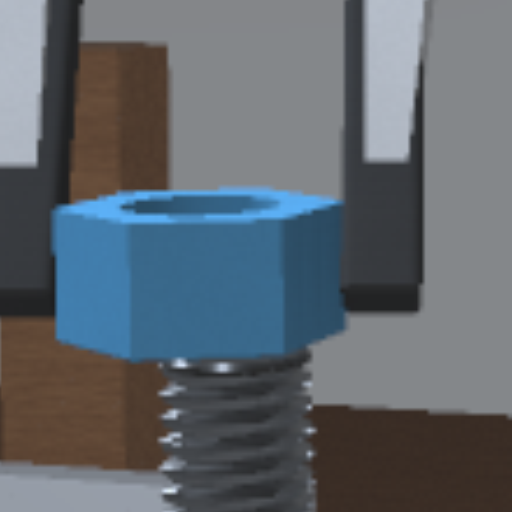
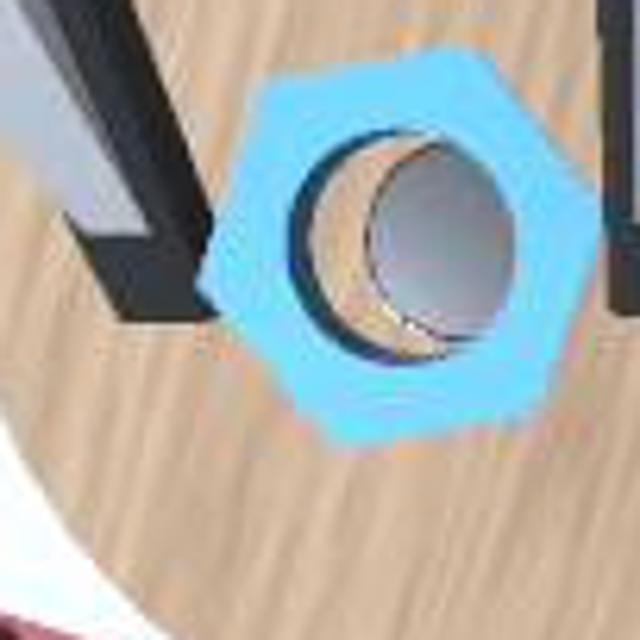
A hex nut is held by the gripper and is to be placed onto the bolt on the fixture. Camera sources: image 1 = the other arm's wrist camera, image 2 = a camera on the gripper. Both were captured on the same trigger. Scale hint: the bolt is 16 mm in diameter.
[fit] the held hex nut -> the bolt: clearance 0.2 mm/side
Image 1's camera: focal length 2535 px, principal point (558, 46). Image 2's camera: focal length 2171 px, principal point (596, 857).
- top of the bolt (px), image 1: (236, 351)
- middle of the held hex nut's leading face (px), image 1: (202, 336)
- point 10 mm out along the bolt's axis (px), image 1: (234, 254)
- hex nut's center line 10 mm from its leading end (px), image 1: (201, 240)
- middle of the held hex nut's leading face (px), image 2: (418, 245)
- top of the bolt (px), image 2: (463, 242)
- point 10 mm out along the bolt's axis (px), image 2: (453, 245)
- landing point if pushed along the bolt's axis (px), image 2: (419, 244)
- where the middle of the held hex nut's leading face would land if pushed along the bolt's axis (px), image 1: (202, 351)
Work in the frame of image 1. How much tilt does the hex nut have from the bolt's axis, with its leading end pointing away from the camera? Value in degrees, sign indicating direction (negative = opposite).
0
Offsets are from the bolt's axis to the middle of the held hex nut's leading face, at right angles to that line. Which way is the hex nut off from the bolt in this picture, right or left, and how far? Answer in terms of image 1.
Left, 3.4 mm
